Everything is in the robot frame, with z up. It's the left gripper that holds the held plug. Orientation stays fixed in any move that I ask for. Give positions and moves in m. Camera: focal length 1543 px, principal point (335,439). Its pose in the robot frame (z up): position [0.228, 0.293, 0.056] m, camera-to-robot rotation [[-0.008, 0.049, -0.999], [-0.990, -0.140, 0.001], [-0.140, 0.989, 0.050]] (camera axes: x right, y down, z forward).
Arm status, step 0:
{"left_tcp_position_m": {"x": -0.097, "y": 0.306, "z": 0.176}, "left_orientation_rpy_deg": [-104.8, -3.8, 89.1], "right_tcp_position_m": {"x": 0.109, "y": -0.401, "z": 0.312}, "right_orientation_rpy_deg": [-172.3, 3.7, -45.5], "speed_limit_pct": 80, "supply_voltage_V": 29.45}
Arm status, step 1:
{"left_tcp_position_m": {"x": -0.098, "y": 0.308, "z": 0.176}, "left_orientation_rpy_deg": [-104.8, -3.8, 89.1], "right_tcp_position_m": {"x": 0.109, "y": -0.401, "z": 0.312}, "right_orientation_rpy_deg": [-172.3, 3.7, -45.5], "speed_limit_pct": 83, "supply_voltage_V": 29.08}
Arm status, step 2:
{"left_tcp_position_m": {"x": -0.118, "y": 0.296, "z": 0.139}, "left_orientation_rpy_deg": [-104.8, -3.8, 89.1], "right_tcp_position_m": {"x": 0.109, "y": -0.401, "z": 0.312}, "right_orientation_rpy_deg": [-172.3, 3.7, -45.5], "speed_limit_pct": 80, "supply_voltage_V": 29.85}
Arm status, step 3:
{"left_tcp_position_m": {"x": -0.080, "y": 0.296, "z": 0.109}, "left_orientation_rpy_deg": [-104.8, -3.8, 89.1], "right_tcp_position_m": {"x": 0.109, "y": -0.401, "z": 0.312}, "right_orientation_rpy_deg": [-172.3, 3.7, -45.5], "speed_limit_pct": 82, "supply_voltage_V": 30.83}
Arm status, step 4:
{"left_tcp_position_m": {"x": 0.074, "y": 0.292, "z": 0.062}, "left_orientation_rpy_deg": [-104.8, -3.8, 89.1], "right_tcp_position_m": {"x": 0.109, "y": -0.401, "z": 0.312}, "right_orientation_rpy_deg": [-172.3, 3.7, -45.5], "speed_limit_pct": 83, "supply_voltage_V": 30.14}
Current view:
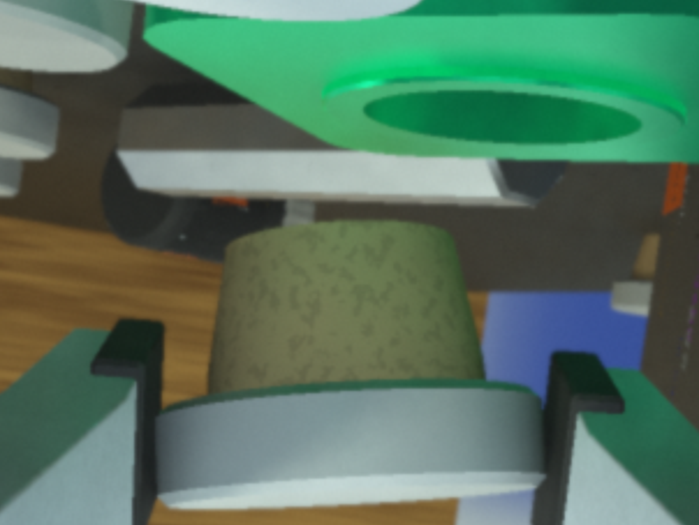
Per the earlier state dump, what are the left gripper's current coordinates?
{"x": 0.074, "y": 0.292, "z": 0.062}
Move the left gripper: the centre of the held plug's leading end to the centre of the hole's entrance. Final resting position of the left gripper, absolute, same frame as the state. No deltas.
{"x": 0.074, "y": 0.278, "z": 0.047}
